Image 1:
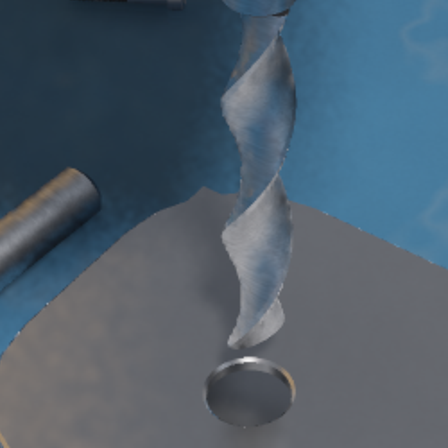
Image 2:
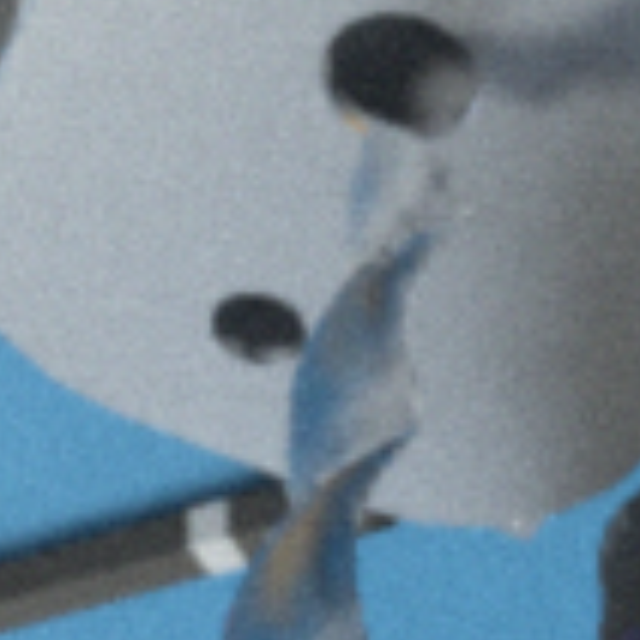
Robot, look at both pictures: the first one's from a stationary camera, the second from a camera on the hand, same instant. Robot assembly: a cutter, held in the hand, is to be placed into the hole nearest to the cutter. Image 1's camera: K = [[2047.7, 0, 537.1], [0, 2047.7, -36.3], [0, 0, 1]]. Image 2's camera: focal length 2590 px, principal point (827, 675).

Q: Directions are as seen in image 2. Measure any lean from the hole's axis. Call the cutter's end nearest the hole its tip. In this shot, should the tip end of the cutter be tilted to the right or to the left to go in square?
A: It should be tilted to the left.
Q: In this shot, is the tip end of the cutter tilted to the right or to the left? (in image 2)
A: It's tilted to the right.
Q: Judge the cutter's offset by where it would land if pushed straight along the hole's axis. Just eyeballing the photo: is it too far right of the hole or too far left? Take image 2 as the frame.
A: It's too far right.
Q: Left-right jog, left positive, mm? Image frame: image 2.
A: 1.9 mm
